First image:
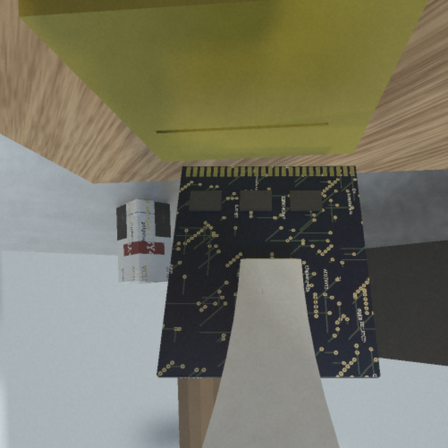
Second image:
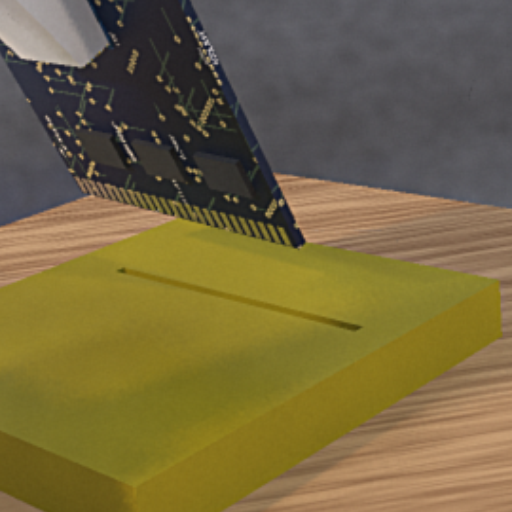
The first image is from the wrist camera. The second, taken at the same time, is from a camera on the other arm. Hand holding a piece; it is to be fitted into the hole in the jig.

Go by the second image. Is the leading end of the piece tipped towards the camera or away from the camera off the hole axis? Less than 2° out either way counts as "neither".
Away
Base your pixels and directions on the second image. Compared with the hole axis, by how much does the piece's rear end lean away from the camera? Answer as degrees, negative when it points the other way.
-18
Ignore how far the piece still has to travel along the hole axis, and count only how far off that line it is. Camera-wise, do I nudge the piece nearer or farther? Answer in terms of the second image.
nearer
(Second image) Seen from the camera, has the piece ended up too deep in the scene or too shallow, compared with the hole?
Too deep
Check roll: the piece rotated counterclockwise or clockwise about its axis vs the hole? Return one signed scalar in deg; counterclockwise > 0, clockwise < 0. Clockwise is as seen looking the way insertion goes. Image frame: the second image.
-3
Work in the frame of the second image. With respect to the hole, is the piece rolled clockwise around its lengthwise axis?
Yes
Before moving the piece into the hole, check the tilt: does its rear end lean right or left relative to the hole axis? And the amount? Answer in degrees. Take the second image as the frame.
Left, 18°
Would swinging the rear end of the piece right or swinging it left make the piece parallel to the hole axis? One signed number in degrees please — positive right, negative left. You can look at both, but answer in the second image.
18
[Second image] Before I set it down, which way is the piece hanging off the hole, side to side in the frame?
Left
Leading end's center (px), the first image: [268, 167]
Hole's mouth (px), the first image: [241, 128]
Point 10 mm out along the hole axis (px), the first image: [241, 161]
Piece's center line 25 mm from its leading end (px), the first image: [268, 239]
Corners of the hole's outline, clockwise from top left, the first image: [155, 130], [327, 122], [327, 125], [157, 133]
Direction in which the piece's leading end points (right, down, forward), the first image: [0.00, -0.91, 0.41]
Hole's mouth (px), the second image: [228, 296]
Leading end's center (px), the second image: [184, 216]
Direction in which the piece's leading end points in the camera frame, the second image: [0.39, 0.75, 0.53]
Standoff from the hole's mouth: 12 mm
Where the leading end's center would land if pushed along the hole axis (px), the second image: [193, 287]
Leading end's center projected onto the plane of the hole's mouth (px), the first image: [267, 126]
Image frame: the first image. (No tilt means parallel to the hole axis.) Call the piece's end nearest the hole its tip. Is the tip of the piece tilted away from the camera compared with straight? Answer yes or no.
yes
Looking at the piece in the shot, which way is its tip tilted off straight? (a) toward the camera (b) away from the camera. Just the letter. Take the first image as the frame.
b
